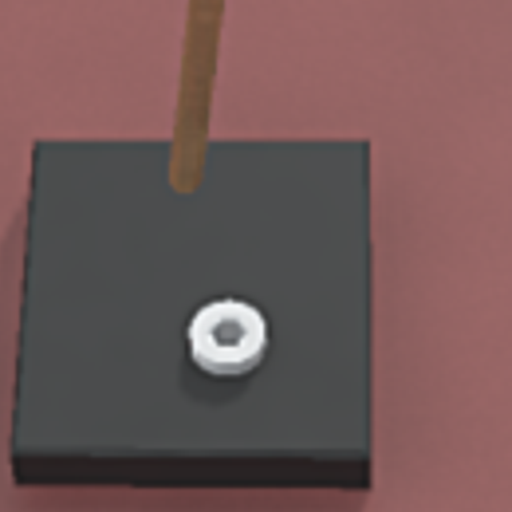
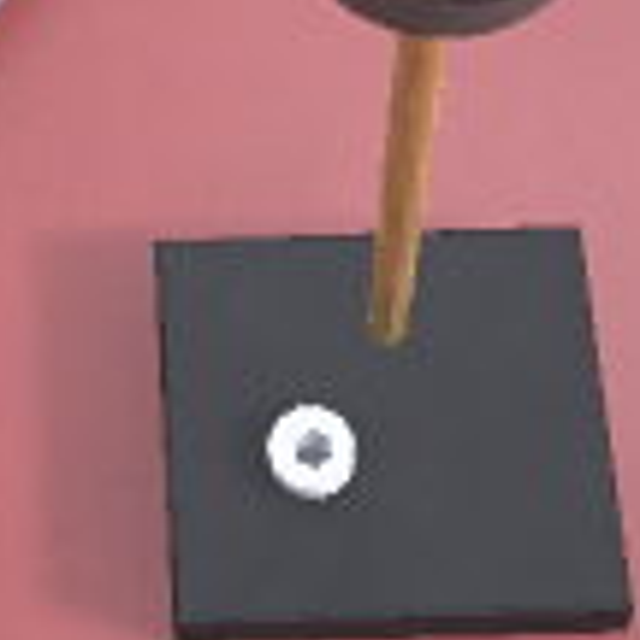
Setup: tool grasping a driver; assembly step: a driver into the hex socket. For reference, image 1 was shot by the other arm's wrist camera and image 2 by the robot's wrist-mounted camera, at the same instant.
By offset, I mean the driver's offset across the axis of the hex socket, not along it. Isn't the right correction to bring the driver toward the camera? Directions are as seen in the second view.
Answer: Yes

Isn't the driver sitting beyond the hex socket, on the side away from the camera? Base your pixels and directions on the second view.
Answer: Yes

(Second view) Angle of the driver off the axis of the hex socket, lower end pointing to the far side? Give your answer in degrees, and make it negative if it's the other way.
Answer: +6

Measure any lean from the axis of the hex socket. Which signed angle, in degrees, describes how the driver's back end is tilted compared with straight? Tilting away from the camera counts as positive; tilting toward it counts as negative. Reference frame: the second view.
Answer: -6°

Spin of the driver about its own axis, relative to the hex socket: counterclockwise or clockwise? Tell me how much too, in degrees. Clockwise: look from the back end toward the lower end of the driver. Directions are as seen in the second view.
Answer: Unclear from this view: probably between 13° clockwise and 21° counterclockwise. I'd look again from closer, or from another side.

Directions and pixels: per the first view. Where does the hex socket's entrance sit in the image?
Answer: (227, 332)

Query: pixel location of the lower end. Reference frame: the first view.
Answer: (184, 181)

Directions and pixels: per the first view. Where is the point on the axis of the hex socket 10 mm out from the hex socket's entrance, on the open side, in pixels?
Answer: (225, 271)

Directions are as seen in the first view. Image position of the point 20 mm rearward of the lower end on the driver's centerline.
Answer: (201, 45)

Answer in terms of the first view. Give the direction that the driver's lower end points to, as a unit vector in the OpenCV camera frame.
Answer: [-0.06, 0.54, 0.84]

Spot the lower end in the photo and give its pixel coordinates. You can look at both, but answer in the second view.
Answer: (386, 329)

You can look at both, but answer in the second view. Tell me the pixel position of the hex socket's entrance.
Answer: (311, 447)

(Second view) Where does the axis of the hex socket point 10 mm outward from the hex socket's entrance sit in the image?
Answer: (314, 403)

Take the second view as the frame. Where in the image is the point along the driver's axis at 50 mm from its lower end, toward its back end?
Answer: (412, 113)

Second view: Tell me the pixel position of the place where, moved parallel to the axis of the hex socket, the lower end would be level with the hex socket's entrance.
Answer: (378, 402)

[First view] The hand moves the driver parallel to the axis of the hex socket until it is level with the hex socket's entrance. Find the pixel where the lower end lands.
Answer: (190, 281)
